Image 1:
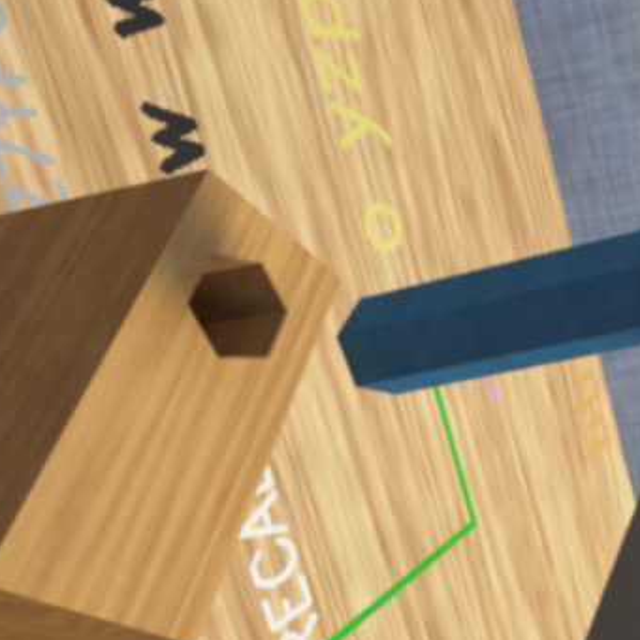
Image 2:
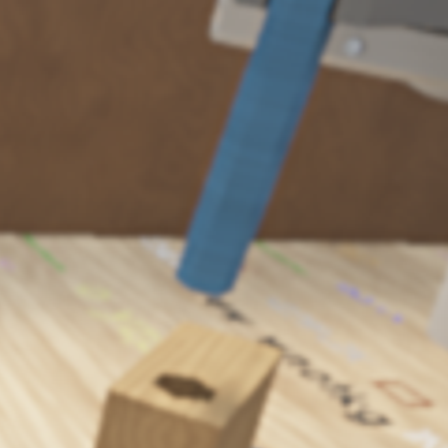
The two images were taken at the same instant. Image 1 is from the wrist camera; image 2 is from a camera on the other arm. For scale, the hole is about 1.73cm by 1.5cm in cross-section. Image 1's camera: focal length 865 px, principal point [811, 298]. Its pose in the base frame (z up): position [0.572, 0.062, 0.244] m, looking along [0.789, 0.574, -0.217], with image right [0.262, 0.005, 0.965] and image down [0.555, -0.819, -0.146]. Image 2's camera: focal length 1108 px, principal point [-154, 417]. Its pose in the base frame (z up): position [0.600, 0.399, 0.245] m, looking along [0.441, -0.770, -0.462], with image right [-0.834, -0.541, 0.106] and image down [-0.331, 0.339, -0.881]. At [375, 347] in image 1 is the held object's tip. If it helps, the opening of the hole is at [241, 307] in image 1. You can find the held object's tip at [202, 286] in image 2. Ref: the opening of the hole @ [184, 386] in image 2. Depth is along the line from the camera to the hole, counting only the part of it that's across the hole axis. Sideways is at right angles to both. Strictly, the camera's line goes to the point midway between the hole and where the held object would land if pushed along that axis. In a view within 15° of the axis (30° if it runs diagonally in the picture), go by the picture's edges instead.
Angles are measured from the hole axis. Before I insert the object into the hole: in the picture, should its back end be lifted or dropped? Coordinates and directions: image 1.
Dropped

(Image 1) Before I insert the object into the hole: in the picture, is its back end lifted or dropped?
Lifted
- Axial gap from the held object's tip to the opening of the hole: 24 mm
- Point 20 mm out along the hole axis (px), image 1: [353, 287]

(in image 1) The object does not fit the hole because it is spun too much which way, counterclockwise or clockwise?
clockwise
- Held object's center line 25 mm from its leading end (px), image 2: [237, 190]
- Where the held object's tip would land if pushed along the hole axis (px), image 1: [241, 368]
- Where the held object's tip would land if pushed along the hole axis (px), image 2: [179, 371]

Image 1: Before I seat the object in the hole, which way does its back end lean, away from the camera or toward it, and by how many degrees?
Toward the camera, by 3.5 degrees.

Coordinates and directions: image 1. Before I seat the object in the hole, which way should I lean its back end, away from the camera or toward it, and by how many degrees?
Away from the camera, by 3.5 degrees.

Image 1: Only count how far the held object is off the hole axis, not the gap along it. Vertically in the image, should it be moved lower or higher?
Higher
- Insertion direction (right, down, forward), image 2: [-0.11, 0.88, 0.46]
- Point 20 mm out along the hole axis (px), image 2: [204, 313]

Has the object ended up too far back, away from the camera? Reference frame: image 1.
No
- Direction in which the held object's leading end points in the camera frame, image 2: [-0.17, 0.85, 0.50]
